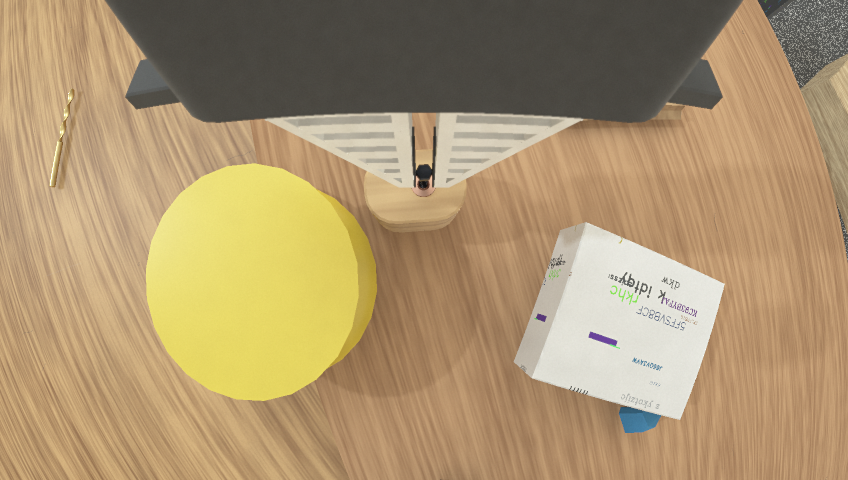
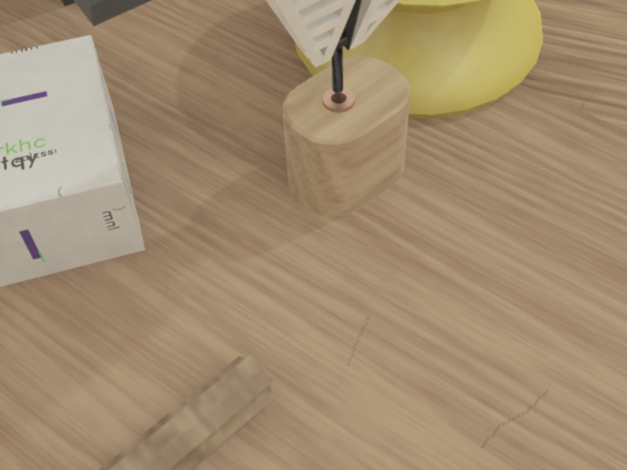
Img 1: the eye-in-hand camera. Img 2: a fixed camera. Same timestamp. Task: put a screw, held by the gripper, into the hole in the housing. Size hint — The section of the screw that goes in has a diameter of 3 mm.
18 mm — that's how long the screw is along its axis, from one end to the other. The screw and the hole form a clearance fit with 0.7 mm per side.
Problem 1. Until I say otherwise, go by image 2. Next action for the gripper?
Shift the screw 0.5 mm nearer to the camera. Then push it straight in.
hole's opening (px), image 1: (423, 184)
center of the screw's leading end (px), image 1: (423, 184)
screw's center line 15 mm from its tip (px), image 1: (423, 174)
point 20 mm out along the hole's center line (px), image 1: (424, 170)
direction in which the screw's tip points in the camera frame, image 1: [-0.02, 0.08, 1.00]
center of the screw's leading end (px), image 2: (337, 89)
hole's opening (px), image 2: (338, 98)
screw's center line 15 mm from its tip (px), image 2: (337, 44)
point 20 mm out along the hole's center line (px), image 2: (338, 38)
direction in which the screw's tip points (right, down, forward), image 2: [0.03, 0.60, 0.80]
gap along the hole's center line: 2.5 mm
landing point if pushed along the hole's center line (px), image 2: (337, 96)
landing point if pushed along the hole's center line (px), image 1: (423, 185)
